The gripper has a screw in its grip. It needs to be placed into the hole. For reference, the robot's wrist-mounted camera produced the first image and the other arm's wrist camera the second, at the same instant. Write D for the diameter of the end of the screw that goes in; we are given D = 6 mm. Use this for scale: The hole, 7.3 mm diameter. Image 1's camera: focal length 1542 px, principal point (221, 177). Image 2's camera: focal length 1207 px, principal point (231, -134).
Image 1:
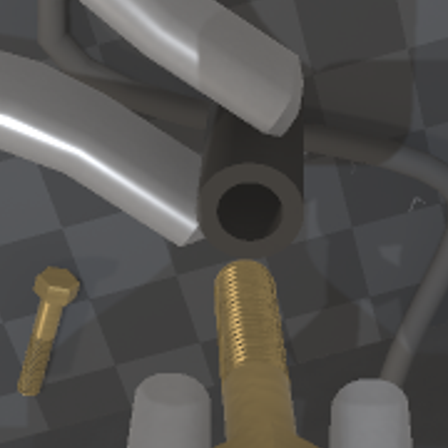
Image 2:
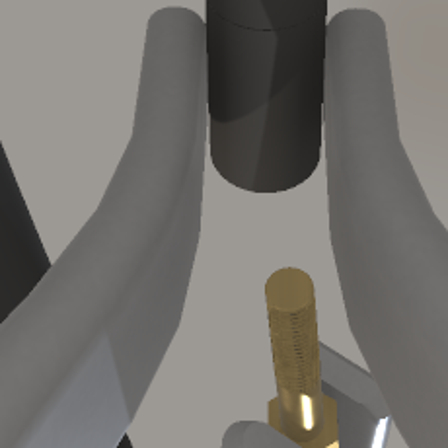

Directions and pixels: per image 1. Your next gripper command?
Tilt the screw's rear end 4.9° left, pivoting on its tip. Shift the screw 3.5 mm to the far side. Then guide it straight in.
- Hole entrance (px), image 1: (249, 212)
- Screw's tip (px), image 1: (244, 285)
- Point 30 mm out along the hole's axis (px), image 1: (241, 362)
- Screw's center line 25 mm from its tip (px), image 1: (260, 432)
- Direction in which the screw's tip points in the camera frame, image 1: [-0.04, -0.42, 0.91]
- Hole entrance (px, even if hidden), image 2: (265, 149)
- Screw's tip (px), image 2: (289, 288)
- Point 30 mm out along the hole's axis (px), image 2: (264, 315)
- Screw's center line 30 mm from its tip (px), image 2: (301, 415)
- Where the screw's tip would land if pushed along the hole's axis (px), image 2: (292, 163)
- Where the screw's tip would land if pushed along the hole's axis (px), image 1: (250, 183)
